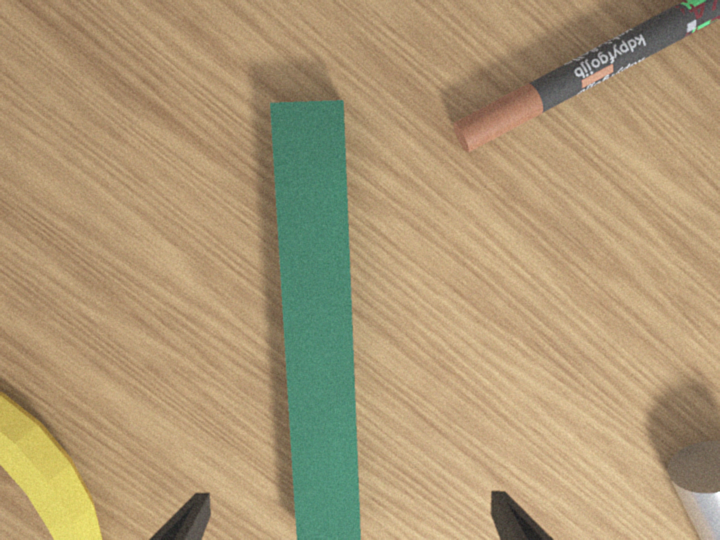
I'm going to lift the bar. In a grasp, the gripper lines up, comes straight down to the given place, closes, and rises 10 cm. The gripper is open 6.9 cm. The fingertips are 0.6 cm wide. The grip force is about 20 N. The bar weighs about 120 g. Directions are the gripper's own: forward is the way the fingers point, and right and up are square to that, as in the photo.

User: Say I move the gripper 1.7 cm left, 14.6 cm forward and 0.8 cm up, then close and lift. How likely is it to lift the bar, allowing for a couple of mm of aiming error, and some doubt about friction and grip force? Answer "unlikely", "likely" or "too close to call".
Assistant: likely

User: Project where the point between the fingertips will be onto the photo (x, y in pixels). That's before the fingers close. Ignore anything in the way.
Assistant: (318, 321)
